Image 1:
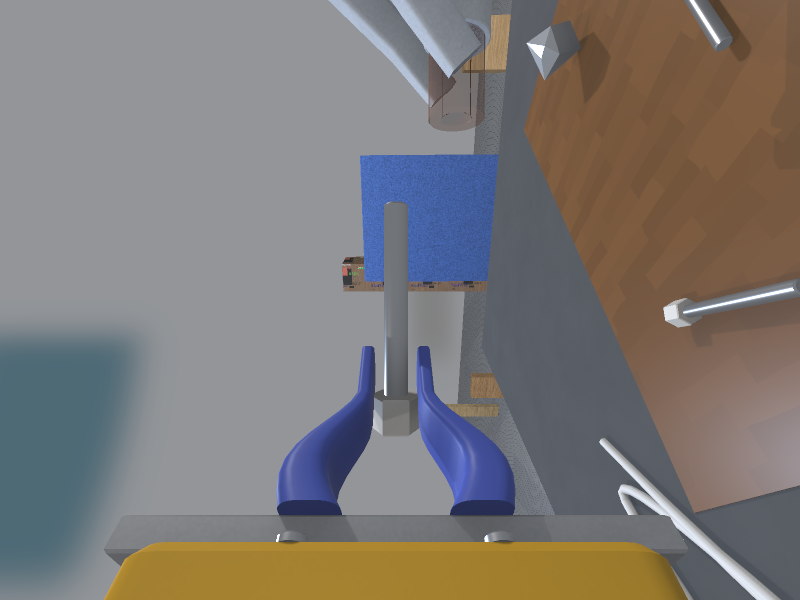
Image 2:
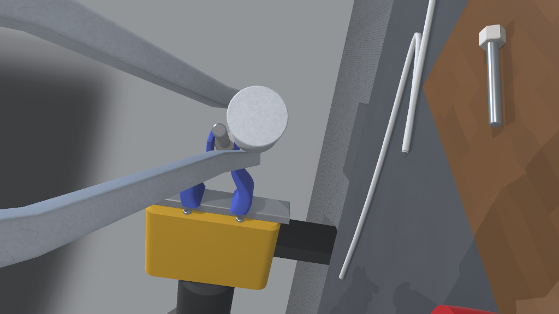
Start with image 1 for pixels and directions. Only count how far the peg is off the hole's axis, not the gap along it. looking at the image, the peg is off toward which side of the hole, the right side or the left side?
the left side

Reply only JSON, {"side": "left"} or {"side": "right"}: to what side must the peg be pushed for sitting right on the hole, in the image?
{"side": "right"}

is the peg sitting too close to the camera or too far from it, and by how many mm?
too far from the camera, 1.1 mm

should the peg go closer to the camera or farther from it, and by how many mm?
closer to the camera, 1.1 mm
